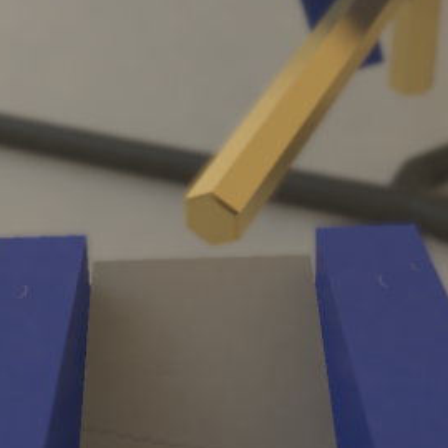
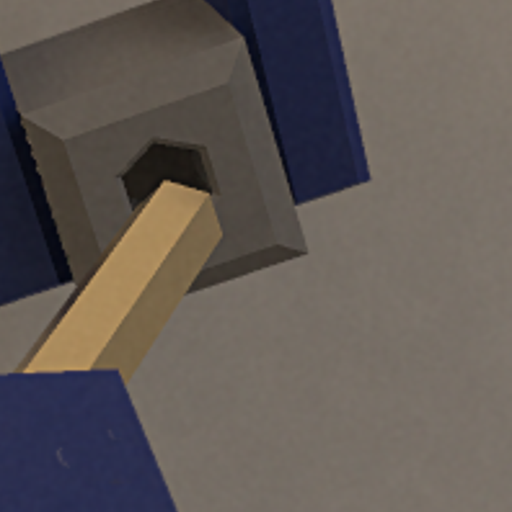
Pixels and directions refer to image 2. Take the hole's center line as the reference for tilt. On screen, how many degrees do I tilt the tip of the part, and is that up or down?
8.7°, down
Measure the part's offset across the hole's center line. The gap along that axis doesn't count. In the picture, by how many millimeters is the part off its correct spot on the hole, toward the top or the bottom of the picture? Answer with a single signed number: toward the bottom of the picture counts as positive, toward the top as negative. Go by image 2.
-1 mm
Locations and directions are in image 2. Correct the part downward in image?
Yes
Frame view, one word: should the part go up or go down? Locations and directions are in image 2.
down
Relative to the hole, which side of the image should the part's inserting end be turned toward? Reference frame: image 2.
Left
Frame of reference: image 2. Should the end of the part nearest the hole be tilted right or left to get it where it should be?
left
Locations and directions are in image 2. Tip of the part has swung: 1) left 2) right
2
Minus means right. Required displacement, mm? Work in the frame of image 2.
-1 mm
